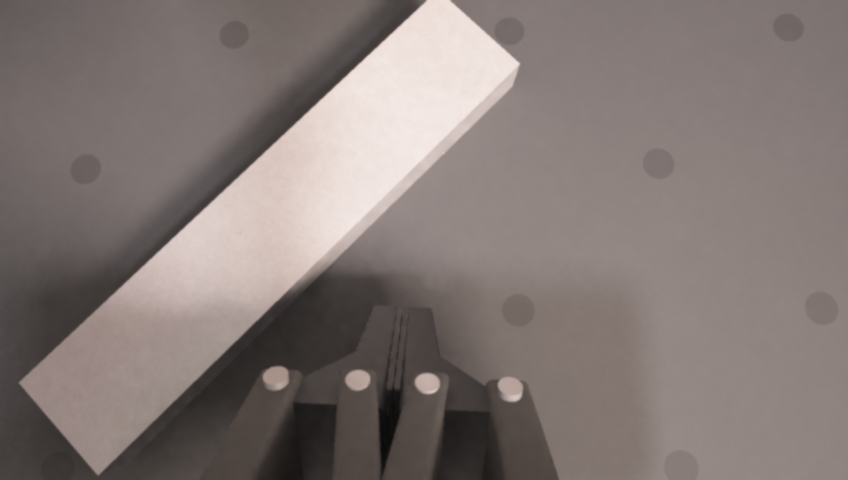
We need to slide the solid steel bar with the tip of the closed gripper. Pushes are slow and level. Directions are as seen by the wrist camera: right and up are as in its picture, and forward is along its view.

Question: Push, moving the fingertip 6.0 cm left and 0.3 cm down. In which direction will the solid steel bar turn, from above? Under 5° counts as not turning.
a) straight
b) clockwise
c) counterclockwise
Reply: b

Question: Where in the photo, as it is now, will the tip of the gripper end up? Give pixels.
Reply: [152, 356]

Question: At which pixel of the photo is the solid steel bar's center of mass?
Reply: [286, 221]

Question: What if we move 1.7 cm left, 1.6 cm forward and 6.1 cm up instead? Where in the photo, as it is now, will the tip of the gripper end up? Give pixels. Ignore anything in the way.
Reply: [343, 104]

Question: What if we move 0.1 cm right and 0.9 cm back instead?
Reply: [406, 352]
